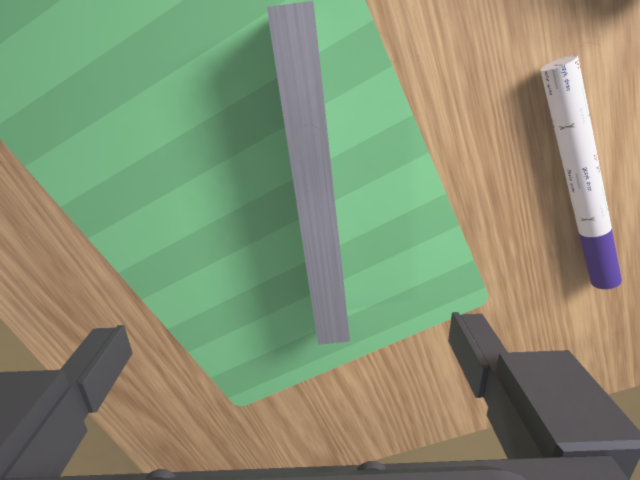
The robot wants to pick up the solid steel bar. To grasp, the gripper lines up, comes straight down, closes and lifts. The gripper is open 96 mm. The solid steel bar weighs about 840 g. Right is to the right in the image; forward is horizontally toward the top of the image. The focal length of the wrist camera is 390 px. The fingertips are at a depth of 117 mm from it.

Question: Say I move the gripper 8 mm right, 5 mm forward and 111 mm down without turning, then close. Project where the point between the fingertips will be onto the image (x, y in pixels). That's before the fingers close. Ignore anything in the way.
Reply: (314, 197)

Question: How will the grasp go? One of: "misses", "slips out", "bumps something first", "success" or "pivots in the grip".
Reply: success

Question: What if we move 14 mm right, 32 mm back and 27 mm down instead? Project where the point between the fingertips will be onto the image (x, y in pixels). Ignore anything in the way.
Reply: (329, 354)

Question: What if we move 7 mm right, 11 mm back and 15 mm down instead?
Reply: (312, 330)

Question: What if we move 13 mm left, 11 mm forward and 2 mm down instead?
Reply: (244, 297)

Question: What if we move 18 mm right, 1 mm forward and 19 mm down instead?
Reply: (344, 293)

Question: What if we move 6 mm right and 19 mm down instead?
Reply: (309, 297)

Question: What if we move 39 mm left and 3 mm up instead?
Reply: (156, 340)

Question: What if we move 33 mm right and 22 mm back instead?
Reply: (393, 386)

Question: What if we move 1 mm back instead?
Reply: (289, 334)
